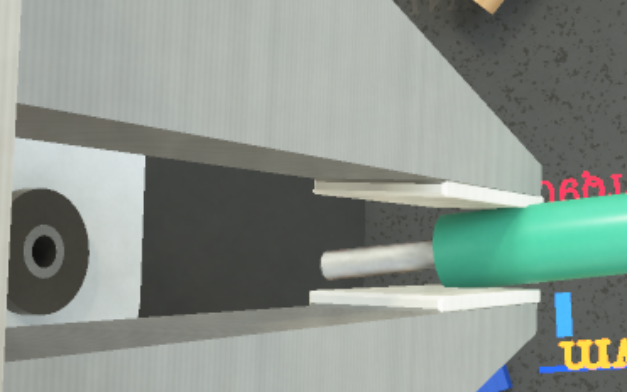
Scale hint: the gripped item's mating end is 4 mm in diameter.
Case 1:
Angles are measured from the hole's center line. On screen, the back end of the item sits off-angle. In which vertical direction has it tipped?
Up
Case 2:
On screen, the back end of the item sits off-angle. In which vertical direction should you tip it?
Down
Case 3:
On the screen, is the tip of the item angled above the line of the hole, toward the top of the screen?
No
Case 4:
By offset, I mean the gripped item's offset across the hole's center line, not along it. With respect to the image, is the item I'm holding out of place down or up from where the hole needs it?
down
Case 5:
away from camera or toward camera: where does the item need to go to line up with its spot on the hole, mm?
toward camera, 1.2 mm
